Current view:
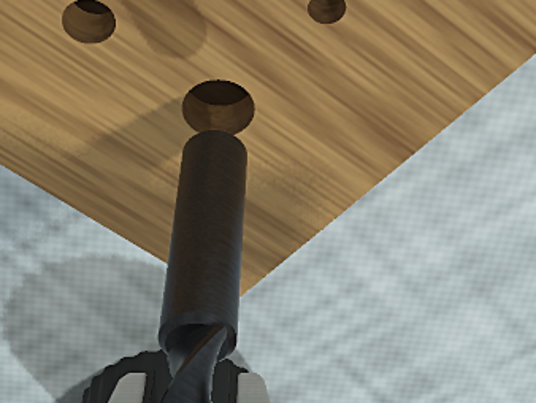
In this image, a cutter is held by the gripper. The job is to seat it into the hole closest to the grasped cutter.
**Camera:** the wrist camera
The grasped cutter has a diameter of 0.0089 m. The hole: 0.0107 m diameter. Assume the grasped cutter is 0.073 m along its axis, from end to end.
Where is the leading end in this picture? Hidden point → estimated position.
(215, 151)
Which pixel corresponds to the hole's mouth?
(218, 109)
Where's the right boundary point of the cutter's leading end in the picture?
(241, 152)
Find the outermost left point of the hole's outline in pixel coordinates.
(181, 107)
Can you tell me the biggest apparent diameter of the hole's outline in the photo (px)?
73
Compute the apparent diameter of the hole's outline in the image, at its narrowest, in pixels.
57
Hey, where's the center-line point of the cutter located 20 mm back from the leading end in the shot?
(205, 259)
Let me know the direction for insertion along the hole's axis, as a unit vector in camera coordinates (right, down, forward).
[-0.02, -0.51, 0.86]
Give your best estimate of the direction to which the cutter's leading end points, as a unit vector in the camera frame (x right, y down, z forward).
[0.00, -0.50, 0.86]
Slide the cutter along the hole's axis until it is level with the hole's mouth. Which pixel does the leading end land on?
(218, 105)
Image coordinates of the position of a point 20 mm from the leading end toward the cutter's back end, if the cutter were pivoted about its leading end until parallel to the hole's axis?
(208, 259)
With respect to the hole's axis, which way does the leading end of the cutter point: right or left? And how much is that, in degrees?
1° right
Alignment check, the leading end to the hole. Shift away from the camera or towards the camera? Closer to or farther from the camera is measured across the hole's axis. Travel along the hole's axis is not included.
away
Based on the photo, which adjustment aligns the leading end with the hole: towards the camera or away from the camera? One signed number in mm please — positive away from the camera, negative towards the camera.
1
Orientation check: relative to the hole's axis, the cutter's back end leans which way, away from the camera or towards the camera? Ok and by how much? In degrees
0°
